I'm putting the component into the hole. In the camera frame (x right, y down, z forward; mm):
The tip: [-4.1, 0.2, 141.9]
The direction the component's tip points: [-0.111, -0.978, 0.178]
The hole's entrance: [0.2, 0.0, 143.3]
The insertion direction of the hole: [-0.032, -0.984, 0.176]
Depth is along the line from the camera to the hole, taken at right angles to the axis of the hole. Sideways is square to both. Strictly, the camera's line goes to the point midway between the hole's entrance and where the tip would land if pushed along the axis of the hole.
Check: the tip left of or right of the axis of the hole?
left
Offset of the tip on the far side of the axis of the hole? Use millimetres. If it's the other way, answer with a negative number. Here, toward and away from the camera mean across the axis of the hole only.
-1.3
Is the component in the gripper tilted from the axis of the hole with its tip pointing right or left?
left
